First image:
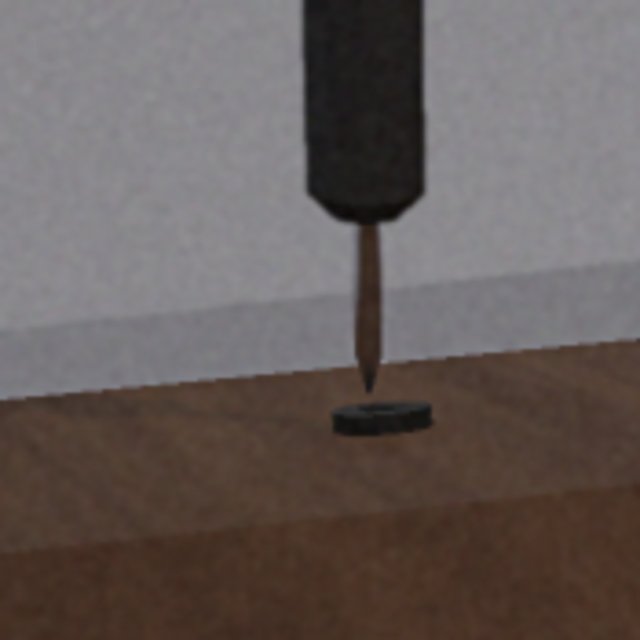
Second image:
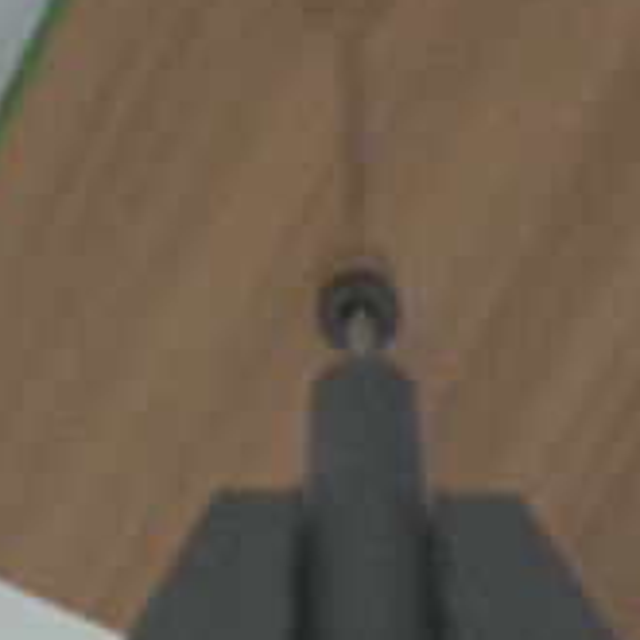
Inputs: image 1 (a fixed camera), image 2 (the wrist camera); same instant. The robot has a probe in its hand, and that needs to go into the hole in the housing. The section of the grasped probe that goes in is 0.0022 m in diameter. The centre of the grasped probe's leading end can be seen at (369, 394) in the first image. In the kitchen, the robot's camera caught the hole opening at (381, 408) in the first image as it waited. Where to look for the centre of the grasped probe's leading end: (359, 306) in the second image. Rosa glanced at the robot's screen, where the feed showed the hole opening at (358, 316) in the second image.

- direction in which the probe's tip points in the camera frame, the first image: [-0.04, 0.94, 0.33]
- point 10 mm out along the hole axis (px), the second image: (365, 358)
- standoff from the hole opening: 1.0 mm
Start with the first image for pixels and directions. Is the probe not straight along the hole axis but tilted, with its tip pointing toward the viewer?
no
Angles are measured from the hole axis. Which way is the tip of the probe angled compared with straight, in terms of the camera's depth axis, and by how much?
Away from the camera, 8°
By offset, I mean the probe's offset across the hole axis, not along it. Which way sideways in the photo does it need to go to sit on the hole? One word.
right
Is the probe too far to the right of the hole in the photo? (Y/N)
N
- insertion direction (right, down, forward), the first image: [0.05, 0.98, 0.20]
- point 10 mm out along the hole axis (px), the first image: (370, 280)
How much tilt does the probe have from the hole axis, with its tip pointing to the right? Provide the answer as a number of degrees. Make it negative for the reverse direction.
-4
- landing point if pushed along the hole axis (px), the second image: (359, 302)
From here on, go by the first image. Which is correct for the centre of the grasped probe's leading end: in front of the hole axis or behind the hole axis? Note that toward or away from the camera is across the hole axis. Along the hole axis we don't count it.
behind
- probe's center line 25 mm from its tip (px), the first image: (364, 77)
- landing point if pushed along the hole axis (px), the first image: (370, 407)
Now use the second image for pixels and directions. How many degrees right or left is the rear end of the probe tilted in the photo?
4° left.
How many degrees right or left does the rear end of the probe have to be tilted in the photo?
4° right.
